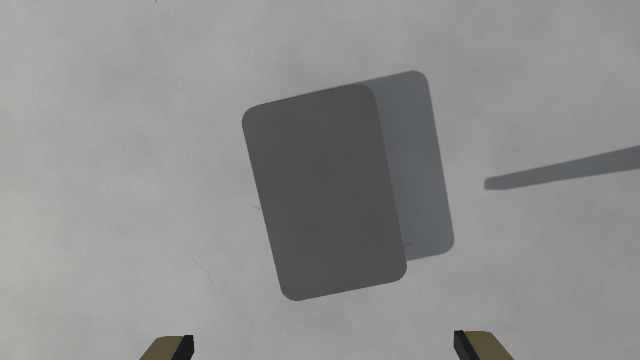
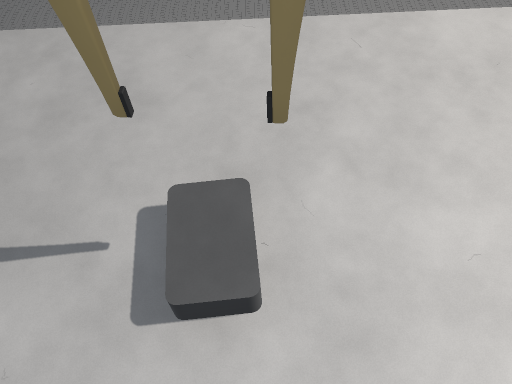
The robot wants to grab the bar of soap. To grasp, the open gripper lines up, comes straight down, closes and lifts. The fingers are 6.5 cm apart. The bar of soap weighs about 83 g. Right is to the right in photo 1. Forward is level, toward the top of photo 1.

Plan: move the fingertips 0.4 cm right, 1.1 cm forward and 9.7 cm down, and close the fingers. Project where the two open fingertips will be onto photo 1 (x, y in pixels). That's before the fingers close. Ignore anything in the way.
(255, 209) and (404, 206)

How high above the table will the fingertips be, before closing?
0.7 cm

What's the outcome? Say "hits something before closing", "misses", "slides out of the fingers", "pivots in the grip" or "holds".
holds

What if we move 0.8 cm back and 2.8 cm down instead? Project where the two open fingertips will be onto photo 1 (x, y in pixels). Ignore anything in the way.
(217, 321) and (428, 318)

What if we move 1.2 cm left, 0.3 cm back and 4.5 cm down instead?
(190, 285) and (381, 282)
